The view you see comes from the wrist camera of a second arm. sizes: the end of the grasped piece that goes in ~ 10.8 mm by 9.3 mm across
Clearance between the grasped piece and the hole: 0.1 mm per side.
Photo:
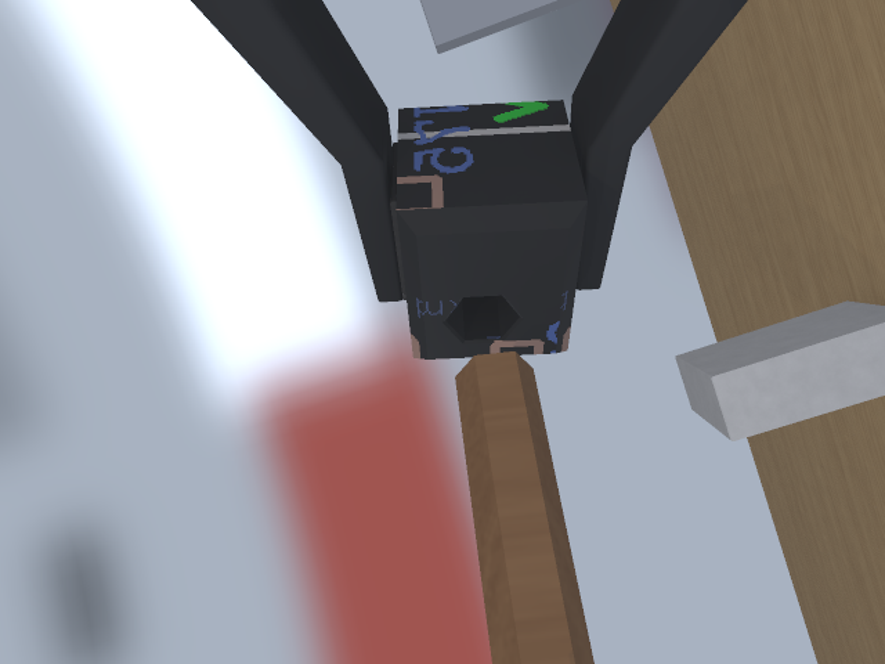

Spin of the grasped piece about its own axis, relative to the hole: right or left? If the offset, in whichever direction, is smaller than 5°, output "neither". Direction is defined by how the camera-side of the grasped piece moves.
neither
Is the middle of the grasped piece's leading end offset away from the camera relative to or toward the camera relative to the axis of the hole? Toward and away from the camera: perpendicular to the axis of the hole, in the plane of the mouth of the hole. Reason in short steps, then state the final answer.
Tip at (494, 372), hole at (482, 320)
Gap along the axis ≈ 10.9 mm
Pushed straight in, it lands at (488, 313)
Its miss has a component of 6.8 px toward the camera
Scale that way ≈ 4.56 px/mm
Offset = 6.8 / 4.56 = 1.5 mm
So: Toward
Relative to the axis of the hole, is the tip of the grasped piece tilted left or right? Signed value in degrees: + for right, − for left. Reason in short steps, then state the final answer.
Tip at (494, 372)
30 mm back along its center line: (531, 595)
If it were straight, that would be at (514, 589)
The difference has a component of 17.2 px right
At about 9.07 px/mm, that's 17.2 / 9.07 = 1.9 mm
Its rear end leans asin(1.9 / 30) = 4° that way, so its tip points left
So: -4
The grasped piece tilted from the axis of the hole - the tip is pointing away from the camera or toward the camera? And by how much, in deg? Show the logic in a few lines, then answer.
Tip at (494, 372)
30 mm back along its center line: (531, 595)
If it were straight, that would be at (514, 589)
The difference has a component of 8.5 px away from the camera
At about 3.48 px/mm, that's 8.5 / 3.48 = 2.4 mm
Its rear end leans asin(2.4 / 30) = 5° that way, so its tip points toward the camera
So: Toward, 5°
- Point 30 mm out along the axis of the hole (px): (498, 506)
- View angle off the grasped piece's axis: 57°
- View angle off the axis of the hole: 48°
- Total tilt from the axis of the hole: 6°
